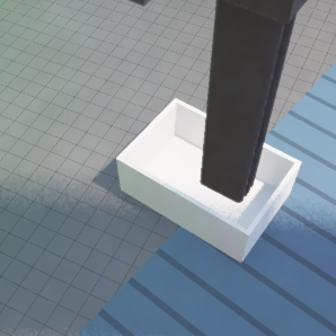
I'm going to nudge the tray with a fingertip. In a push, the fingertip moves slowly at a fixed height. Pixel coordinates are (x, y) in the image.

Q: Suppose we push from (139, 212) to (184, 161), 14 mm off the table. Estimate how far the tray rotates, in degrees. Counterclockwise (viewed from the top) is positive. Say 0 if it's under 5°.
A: -32
